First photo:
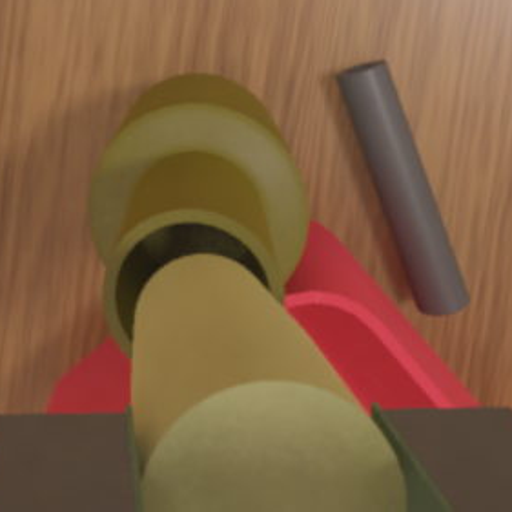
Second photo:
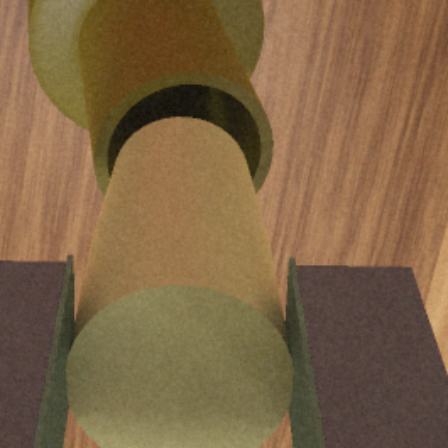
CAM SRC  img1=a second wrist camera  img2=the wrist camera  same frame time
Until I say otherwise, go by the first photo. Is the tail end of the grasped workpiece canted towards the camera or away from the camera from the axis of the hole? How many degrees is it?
towards, 1 deg
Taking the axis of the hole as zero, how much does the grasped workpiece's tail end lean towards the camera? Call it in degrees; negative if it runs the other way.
1
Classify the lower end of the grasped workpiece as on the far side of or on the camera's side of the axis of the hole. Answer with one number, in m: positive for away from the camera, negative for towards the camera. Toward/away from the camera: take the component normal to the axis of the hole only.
0.0004
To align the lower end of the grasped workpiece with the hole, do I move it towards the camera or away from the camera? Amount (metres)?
towards, 0.0004 m
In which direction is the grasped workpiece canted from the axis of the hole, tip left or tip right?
left
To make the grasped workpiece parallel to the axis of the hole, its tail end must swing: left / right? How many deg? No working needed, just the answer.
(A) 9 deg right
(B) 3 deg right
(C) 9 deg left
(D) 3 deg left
C
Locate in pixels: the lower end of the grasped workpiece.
(203, 322)
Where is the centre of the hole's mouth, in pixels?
(192, 299)
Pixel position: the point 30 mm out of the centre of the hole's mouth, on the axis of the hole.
(187, 404)
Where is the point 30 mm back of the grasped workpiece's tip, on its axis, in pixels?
(247, 443)
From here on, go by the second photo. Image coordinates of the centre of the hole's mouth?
(184, 155)
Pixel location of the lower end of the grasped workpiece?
(181, 177)
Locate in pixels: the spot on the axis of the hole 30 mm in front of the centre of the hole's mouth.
(222, 276)
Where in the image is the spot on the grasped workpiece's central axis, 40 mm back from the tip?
(179, 375)
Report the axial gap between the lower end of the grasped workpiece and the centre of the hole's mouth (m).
0.0069 m
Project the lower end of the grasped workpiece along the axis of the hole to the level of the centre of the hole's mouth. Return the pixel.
(174, 153)
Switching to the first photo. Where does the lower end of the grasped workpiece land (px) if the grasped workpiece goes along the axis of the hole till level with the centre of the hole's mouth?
(203, 302)
